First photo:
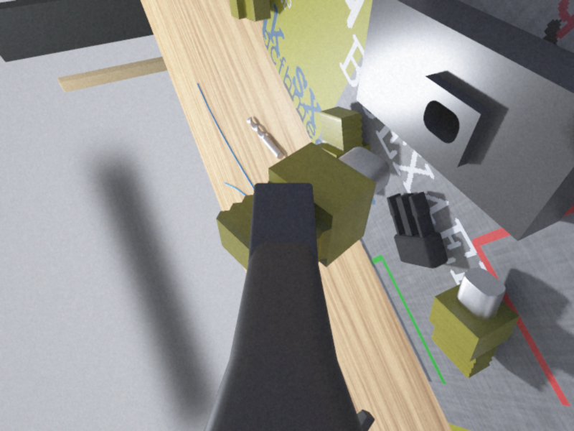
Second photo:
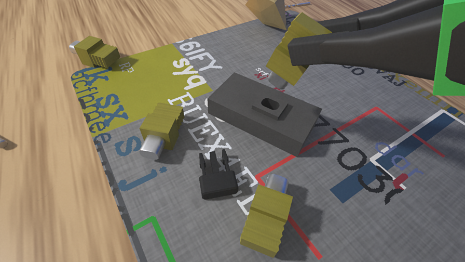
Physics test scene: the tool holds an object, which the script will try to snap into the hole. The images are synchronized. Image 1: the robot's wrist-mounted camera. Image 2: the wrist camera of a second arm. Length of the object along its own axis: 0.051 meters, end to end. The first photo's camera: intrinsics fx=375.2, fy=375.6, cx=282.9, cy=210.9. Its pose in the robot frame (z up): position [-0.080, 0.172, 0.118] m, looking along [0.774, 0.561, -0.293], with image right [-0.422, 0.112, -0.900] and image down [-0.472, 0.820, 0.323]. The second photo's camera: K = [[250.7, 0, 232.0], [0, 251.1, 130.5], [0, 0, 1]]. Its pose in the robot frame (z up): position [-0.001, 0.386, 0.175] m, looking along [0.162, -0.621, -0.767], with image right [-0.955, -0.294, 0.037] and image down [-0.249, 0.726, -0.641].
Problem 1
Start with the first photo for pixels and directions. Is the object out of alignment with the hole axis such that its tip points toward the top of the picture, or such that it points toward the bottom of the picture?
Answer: Up
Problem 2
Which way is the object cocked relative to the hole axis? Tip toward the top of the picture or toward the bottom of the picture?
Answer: Up
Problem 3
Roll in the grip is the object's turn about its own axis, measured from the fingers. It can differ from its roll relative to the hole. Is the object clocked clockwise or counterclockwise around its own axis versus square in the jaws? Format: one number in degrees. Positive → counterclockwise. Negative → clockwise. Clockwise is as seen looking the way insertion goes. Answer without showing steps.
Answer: 0
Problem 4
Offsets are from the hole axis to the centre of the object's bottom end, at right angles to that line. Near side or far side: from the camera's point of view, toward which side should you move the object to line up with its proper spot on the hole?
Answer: Near side
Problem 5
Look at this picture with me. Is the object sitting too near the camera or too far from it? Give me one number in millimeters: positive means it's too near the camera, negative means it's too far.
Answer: -2 mm
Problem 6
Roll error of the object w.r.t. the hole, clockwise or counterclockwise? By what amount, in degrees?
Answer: 0°
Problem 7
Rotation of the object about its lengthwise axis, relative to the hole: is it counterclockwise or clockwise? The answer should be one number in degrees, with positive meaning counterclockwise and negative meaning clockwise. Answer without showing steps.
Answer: 0
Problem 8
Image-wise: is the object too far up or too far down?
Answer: Too far down
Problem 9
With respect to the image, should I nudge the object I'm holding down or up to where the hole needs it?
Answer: up
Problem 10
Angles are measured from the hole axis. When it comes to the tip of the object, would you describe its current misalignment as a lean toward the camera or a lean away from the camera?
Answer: Away
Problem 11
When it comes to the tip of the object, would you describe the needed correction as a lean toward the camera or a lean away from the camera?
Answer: Toward
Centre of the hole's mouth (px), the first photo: (440, 121)
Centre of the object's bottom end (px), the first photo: (370, 166)
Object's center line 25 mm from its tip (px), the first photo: (315, 205)
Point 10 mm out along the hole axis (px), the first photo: (416, 129)
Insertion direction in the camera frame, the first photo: [0.90, -0.32, 0.29]
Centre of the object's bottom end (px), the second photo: (277, 82)
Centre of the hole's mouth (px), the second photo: (270, 103)
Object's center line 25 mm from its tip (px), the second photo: (292, 58)
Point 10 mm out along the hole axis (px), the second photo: (272, 95)
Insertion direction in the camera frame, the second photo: [-0.04, 0.64, 0.77]
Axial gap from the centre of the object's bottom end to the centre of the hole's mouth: 29 mm
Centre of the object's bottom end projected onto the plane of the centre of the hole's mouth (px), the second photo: (271, 109)
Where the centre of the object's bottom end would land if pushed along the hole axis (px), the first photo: (442, 141)
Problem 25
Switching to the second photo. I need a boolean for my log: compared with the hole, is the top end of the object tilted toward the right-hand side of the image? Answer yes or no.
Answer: yes
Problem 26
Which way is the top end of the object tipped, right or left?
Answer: It's tipped right.
